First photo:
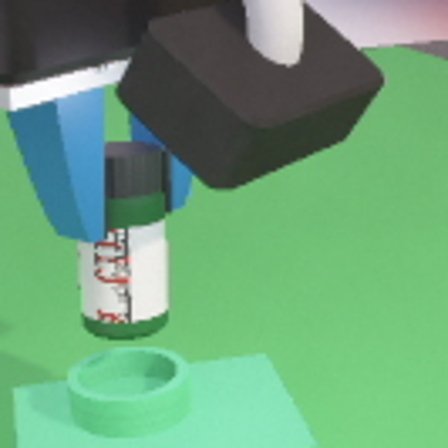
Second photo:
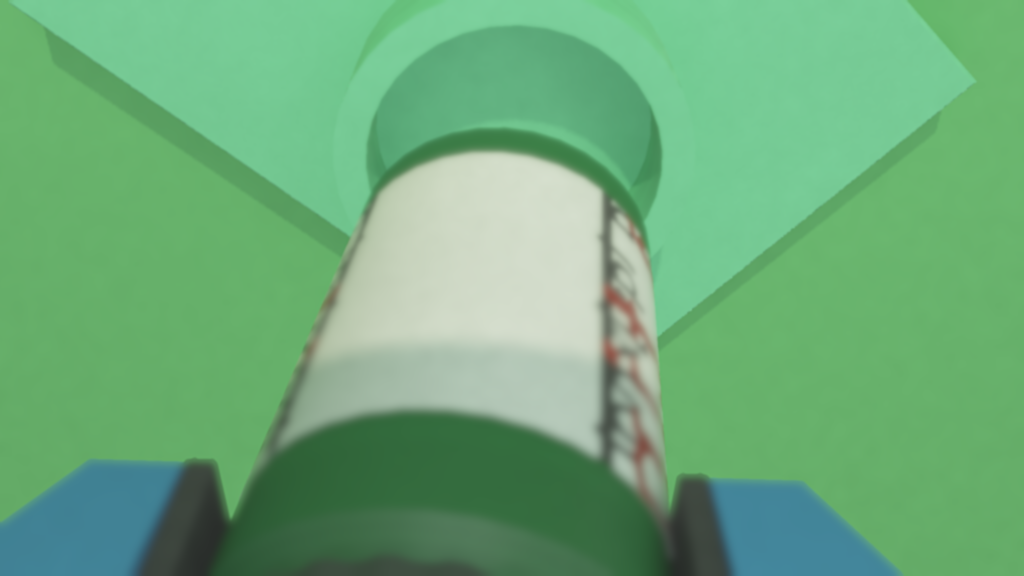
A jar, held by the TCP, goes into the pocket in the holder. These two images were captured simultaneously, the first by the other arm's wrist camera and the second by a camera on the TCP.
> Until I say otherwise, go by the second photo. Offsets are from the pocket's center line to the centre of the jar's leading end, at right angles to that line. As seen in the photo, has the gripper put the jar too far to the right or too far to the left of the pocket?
It has put it too far to the left.

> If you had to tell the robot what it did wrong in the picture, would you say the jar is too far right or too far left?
I'd say it's too far left.

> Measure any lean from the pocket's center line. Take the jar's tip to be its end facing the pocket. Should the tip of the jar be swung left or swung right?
It should be swung left.

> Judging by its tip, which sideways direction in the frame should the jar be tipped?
Left
